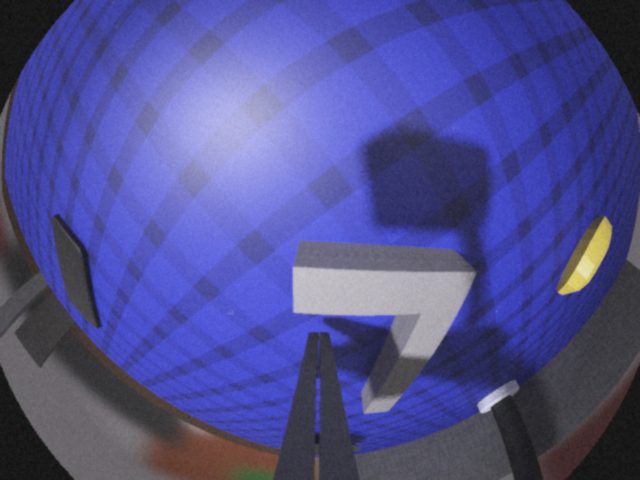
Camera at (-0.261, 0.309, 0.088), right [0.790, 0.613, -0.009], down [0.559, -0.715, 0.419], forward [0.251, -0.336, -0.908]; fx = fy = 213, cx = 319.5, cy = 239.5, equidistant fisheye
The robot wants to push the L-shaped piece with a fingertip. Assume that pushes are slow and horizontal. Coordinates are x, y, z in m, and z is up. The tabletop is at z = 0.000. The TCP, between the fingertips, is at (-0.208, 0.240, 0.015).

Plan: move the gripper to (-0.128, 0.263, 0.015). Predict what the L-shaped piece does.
It slides along with almost no turn.

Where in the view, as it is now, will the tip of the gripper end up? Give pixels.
(435, 353)

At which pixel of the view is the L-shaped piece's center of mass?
(394, 343)
